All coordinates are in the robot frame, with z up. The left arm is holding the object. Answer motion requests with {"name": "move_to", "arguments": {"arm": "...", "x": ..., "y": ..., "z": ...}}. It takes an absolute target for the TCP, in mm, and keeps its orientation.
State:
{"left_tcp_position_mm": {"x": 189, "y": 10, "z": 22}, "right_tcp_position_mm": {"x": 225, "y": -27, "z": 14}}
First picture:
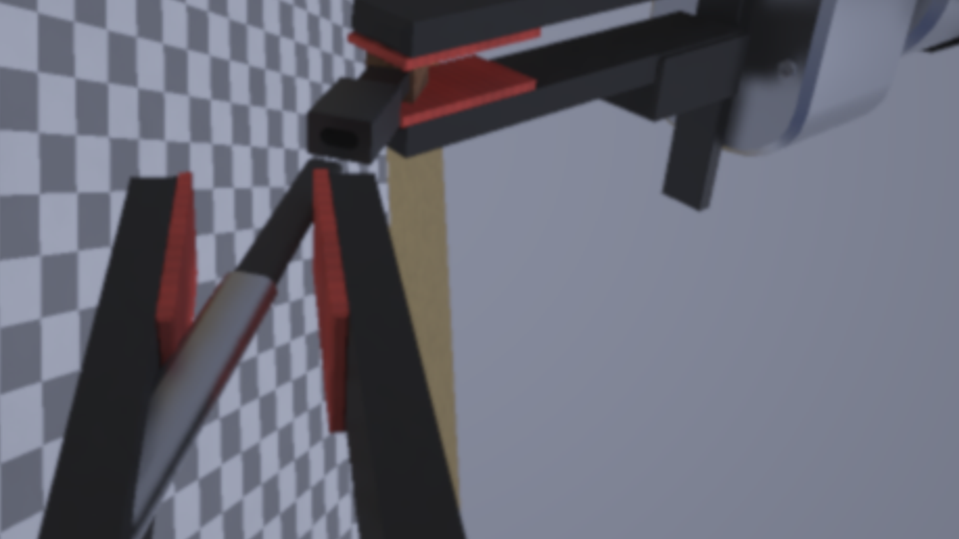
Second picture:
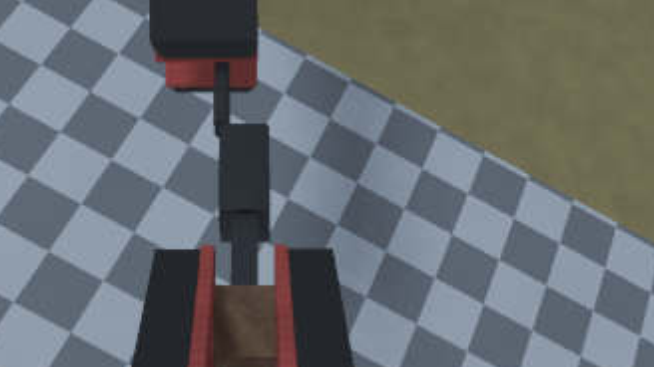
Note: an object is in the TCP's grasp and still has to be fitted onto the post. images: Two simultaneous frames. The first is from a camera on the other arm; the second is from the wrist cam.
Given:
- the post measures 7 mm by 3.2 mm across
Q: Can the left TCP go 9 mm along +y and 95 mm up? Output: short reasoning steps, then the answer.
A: Now at {"x": 189, "y": 10, "z": 22}
Move by {"x": 0, "y": 9, "z": 95}
x: 189 + 0 = 189
y: 10 + 9 = 19
z: 22 + 95 = 117
So: {"name": "move_to", "arguments": {"arm": "left", "x": 189, "y": 19, "z": 117}}
